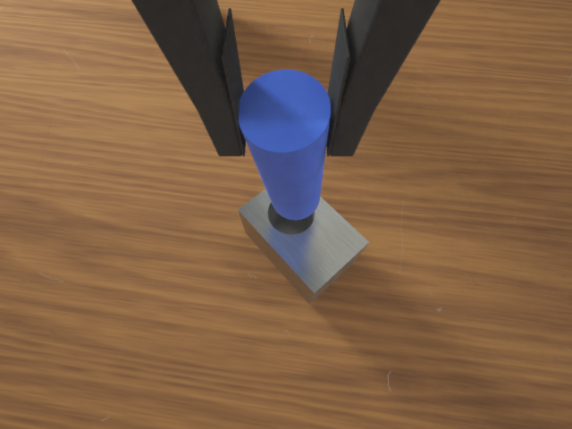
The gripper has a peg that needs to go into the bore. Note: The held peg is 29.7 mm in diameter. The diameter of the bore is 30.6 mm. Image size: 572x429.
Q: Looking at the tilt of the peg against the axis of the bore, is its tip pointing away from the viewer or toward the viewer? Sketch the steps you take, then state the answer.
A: Tip at (295, 196)
50 mm back along its center line: (290, 162)
If it were straight, that would be at (298, 143)
The difference has a component of 17.6 px toward the viewer
At about 1.81 px/mm, that's 17.6 / 1.81 = 9.7 mm
Its tail end leans asin(9.7 / 50) = 11° that way, so its tip points away from the viewer
So: Away
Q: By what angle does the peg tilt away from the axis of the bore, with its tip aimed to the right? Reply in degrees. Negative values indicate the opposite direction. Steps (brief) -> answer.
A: Tip at (295, 196)
50 mm back along its center line: (290, 162)
If it were straight, that would be at (298, 143)
The difference has a component of 6.8 px to the left
At about 2.21 px/mm, that's 6.8 / 2.21 = 3.1 mm
Its tail end leans asin(3.1 / 50) = 4° that way, so its tip points to the right
So: 4
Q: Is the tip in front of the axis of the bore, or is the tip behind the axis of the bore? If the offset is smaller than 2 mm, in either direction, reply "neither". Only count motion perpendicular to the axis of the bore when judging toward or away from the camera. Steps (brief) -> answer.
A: Tip at (295, 196), bore at (291, 212)
Gap along the axis ≈ 15.4 mm
Pushed straight in, it lands at (294, 207)
Its miss has a component of 5.0 px away from the viewer
Scale that way ≈ 1.38 px/mm
Offset = 5.0 / 1.38 = 3.6 mm
So: Behind
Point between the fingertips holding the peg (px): (285, 134)
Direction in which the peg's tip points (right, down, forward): [0.07, 0.25, 0.97]
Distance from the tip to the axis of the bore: 4.2 mm
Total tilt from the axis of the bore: 12 deg
